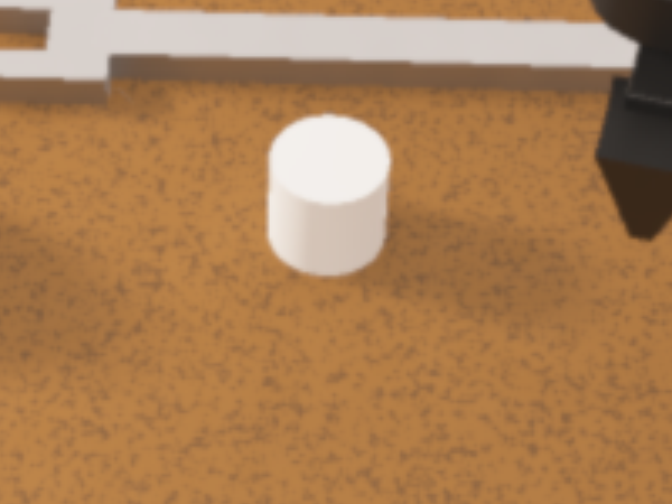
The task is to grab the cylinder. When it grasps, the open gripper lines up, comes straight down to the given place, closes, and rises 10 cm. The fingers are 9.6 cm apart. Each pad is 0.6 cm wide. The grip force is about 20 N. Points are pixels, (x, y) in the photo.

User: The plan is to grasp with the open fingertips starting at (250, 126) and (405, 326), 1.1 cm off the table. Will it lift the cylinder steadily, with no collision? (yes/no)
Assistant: yes
